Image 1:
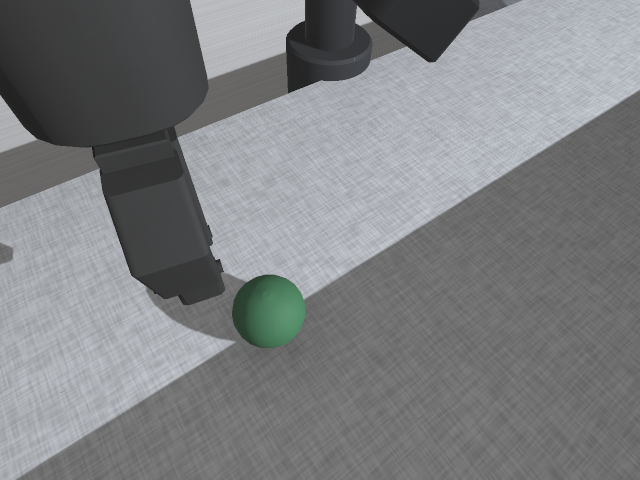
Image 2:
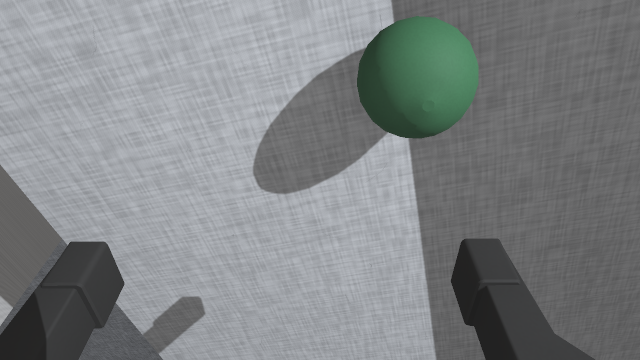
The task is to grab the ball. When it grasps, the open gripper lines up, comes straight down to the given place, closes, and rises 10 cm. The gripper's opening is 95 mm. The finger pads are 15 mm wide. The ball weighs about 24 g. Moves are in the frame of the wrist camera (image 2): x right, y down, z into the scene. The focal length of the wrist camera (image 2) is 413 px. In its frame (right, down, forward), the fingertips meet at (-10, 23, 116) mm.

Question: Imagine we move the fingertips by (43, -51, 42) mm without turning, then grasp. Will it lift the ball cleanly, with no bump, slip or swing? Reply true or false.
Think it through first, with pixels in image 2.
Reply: Open fingertips: (284, 109) and (532, 106)
Their height above the table: 20 mm
Way in: clear.
The fingers overlap it by 22 mm from their tips.
Width at the pads: 41 mm
Once gripped, the pads press on it about 10° from head-on.
Weight: about 24 g
Center of mass: (415, 79), 12 mm horizontally from the middle of where it's gripped
The pads can hold that.
Answer: true

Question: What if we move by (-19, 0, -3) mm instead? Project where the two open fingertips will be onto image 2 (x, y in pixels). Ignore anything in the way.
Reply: (42, 265) and (387, 262)

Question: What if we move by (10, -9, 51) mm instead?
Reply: (203, 215) and (438, 213)

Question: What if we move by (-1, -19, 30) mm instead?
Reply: (155, 193) and (424, 191)

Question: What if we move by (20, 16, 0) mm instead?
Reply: (187, 319) and (525, 317)

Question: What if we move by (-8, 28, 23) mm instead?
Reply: (126, 331) and (408, 329)

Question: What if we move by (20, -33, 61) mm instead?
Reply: (234, 157) and (456, 155)

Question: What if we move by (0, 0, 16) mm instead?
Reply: (142, 253) and (438, 250)
